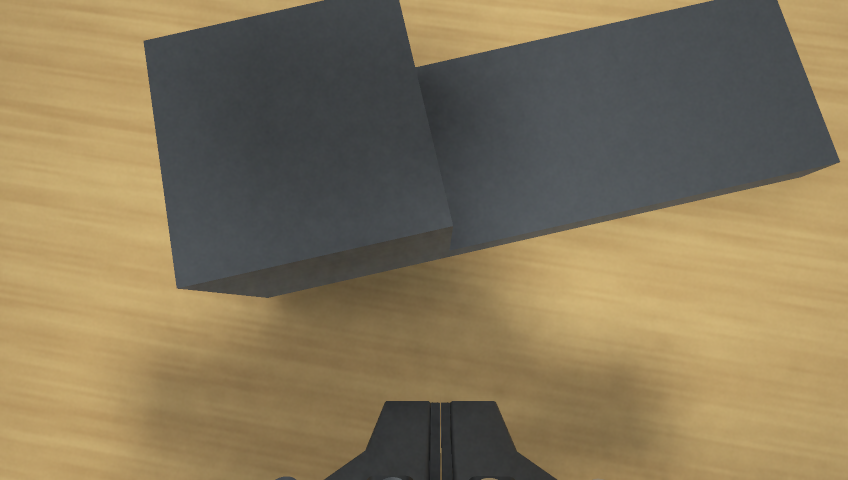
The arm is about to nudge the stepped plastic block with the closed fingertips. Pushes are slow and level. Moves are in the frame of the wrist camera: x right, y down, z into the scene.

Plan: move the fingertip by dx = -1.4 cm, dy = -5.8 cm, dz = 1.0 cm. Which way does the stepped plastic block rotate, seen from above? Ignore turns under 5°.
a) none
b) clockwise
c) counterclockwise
b

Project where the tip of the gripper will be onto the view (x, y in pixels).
(371, 140)

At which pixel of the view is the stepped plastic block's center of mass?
(433, 150)
